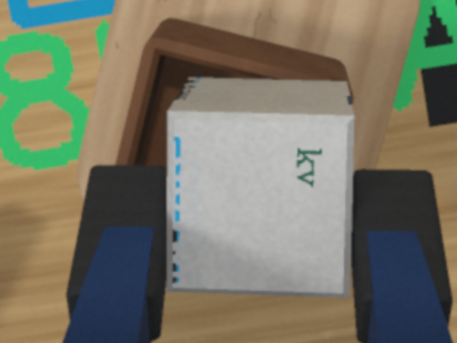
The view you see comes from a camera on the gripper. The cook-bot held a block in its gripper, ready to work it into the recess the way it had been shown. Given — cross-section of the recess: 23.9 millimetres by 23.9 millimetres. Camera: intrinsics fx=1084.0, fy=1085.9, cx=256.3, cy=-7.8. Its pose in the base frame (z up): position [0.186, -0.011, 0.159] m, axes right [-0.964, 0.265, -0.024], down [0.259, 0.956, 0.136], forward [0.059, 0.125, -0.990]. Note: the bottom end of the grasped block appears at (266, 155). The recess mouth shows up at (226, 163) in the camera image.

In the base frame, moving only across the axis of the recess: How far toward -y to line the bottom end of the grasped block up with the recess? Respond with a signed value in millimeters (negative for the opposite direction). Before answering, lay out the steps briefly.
Move to the right ≈ -5.2 mm, along [-0.93, 0.37, 0.00]
Move away from the viewer ≈ 1.9 mm, along [0.37, 0.93, 0.00]
y: -5.2 × 0.37 + 1.9 × 0.93 = -0.2 mm
Answer: 0.2

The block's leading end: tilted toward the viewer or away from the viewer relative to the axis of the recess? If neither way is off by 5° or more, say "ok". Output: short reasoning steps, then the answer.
Leading end at (266, 155)
20 mm back along its center line: (260, 197)
If it were straight, that would be at (263, 205)
The difference has a component of 7.6 px toward the viewer
At about 8.52 px/mm, that's 7.6 / 8.52 = 0.9 mm
Its rear end leans asin(0.9 / 20) = 3° that way, so its leading end points away from the viewer
Answer: ok

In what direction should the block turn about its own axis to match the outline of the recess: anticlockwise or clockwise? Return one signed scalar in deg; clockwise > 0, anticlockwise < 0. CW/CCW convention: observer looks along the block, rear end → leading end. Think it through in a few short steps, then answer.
Across its leading end, its midline runs from (194, 153) to (338, 157)
Matched to the recess, that would run from (197, 137) to (336, 173)
So it's rolled about 13° anticlockwise
Answer: 13

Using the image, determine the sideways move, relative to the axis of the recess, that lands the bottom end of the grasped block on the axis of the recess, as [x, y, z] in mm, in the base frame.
[5.5, -0.2, 0.0]

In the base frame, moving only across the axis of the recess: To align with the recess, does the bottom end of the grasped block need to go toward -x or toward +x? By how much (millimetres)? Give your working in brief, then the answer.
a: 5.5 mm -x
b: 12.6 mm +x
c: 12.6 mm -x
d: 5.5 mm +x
Move to the right ≈ -5.2 mm, along [-0.93, 0.37, 0.00]
Move away from the viewer ≈ 1.9 mm, along [0.37, 0.93, 0.00]
x: -5.2 × -0.93 + 1.9 × 0.37 = 5.5 mm
Answer: d

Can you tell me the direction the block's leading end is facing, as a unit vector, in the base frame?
[-0.01, 0.05, -1.00]

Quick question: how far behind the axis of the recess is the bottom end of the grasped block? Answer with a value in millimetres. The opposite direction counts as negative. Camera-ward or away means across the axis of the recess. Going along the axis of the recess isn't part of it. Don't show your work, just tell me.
-1.9

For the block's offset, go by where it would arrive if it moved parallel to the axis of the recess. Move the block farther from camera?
Yes

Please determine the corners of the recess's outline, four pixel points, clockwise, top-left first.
(159, 55), (336, 99), (290, 268), (118, 225)

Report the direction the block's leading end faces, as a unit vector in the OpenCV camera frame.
[0.05, -0.09, 1.00]

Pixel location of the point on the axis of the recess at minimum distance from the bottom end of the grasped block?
(225, 164)
